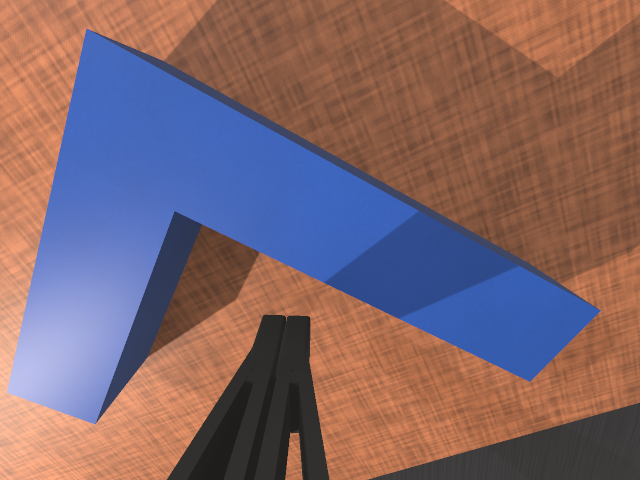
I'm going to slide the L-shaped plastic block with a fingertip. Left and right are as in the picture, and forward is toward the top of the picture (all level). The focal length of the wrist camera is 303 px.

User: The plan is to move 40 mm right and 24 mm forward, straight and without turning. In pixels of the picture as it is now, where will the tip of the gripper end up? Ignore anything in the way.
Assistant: (427, 262)

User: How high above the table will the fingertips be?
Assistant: 28 mm

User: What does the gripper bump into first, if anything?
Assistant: The L-shaped plastic block
